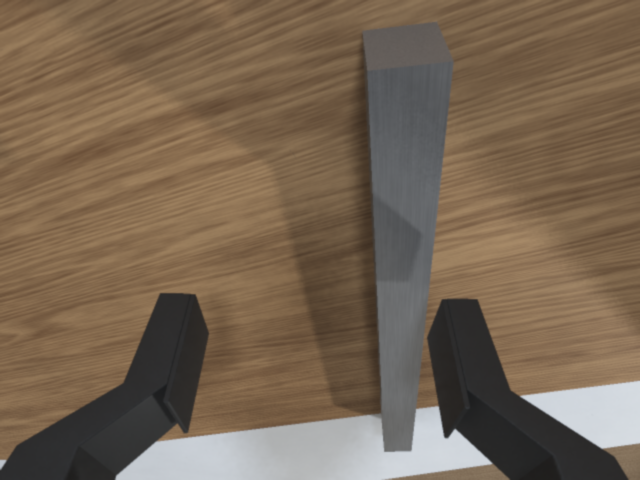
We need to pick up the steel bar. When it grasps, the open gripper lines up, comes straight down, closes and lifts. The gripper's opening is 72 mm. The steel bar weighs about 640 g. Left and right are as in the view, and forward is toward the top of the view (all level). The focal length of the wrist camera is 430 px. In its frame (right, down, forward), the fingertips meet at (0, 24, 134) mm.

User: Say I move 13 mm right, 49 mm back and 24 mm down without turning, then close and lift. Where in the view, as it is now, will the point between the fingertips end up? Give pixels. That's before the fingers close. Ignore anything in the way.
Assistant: (350, 329)

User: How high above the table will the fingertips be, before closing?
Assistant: 6 mm

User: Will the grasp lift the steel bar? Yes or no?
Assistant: Yes

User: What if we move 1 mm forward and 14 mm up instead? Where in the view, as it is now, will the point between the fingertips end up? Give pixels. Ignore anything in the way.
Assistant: (317, 356)
